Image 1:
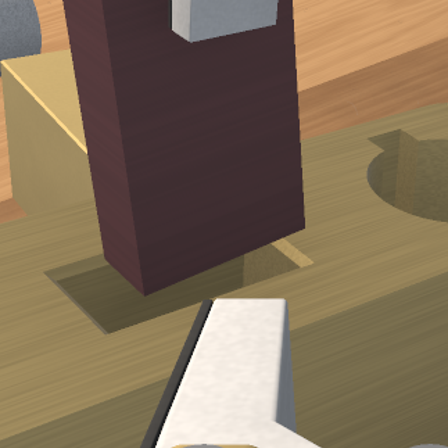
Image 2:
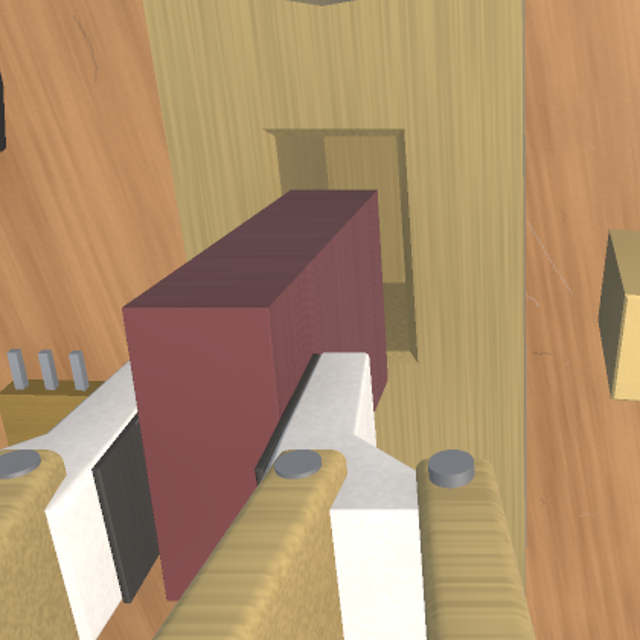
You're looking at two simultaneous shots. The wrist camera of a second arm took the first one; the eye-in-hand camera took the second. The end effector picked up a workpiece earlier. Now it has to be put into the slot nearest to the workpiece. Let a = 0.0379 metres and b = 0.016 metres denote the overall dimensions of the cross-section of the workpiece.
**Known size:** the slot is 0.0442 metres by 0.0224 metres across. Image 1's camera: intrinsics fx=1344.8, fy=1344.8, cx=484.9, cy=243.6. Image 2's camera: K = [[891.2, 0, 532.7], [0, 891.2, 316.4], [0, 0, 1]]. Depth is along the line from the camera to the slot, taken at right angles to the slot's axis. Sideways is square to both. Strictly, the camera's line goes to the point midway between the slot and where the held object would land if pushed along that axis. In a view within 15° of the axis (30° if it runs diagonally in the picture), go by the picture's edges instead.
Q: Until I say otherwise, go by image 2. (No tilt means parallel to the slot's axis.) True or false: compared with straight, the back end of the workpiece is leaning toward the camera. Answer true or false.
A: true
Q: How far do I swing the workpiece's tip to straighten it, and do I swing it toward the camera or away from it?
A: 5°, toward the camera
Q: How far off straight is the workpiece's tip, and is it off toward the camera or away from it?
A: 5°, away from the camera
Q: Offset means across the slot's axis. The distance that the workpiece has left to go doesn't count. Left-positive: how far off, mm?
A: -2.7 mm
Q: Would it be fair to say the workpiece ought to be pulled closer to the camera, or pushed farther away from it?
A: pulled
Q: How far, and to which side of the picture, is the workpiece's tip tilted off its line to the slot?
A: 3° to the right
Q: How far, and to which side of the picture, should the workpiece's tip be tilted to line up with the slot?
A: 3° to the left
